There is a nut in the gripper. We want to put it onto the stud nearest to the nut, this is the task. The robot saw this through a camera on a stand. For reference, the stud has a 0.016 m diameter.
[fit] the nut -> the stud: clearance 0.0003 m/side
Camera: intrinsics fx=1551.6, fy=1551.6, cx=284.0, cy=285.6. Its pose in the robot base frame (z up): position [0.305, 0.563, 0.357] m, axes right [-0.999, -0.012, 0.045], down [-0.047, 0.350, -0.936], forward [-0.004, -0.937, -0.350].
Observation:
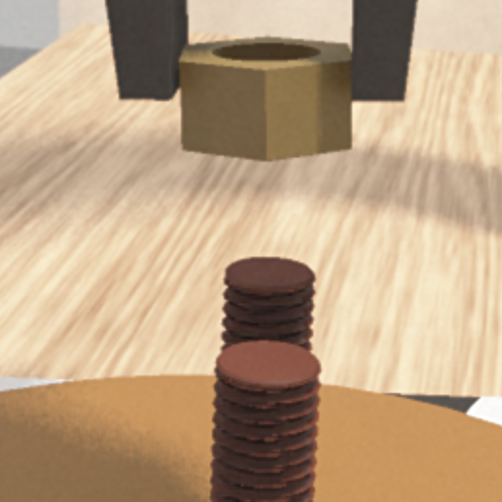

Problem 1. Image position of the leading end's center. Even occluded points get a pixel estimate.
[267, 139]
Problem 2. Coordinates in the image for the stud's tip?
[269, 270]
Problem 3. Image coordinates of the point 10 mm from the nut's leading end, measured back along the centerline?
[266, 75]
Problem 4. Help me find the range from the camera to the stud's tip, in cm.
26.1 cm
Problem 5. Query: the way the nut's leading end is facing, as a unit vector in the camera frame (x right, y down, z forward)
[0.00, 0.95, 0.32]
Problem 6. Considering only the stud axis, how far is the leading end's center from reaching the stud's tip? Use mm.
26.2 mm
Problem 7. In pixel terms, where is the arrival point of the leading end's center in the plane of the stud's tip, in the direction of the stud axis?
[260, 297]
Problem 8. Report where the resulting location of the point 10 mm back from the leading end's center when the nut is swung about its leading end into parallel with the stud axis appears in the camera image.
[269, 76]
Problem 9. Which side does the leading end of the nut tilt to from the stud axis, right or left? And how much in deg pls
right, 3 degrees
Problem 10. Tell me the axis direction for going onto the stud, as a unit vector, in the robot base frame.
[0.00, 0.00, -1.00]
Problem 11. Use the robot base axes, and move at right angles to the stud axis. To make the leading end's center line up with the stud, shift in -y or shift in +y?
-y
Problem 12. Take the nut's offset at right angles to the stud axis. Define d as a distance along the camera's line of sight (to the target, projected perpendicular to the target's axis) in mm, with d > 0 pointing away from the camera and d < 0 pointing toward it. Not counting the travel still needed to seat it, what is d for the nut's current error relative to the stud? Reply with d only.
-12.7
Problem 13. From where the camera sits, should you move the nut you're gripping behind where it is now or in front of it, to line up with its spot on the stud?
Behind
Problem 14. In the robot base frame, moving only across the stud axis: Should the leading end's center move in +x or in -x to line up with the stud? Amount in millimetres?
-x, 1.3 mm
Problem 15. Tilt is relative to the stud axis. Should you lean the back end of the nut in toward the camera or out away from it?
toward
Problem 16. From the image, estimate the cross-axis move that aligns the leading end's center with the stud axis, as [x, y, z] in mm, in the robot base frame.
[-1.3, -12.7, 0.0]
